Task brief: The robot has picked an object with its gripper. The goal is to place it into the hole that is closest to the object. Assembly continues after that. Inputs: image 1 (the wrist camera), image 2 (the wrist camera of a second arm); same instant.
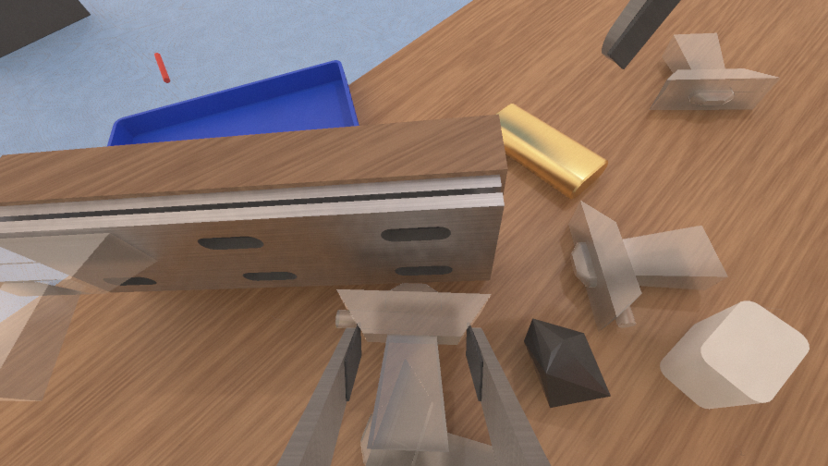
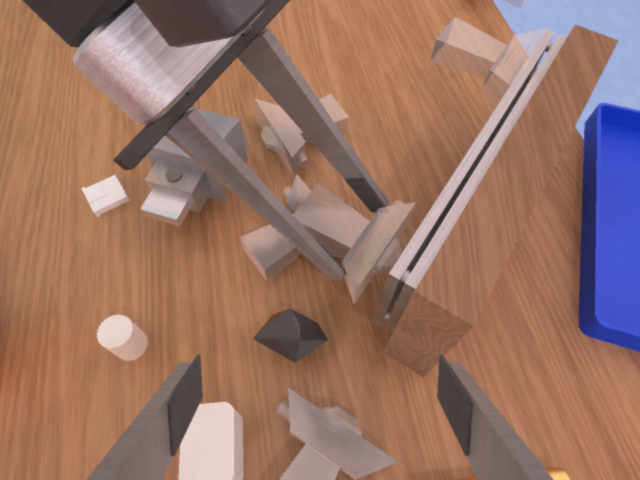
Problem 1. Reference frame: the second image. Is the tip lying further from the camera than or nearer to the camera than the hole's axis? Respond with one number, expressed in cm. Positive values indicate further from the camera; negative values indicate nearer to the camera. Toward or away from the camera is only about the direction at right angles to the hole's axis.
0.43
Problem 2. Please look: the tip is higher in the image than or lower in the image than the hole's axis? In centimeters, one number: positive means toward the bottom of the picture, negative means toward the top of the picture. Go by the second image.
-0.24
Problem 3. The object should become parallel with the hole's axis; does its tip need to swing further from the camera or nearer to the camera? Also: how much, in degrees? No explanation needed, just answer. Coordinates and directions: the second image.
further, 1°
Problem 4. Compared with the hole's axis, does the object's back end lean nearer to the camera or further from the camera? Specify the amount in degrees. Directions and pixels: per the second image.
further, 1°
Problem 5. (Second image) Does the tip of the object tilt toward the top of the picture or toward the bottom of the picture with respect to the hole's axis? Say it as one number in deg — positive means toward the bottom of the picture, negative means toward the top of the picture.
1
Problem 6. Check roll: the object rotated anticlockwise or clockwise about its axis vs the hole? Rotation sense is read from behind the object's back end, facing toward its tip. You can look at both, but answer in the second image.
clockwise
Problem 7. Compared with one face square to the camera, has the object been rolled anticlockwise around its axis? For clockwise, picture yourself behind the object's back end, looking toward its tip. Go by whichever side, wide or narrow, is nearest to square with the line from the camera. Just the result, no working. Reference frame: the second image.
yes
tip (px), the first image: (414, 284)
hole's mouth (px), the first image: (423, 270)
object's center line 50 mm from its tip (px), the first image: (409, 423)
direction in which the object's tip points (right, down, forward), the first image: [0.03, -0.86, 0.51]
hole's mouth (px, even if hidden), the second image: (402, 269)
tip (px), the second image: (396, 260)
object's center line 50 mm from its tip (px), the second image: (317, 213)
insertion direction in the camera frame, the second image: [0.83, 0.49, -0.26]
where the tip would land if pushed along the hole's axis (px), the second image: (405, 265)
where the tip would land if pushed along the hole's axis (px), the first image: (414, 273)
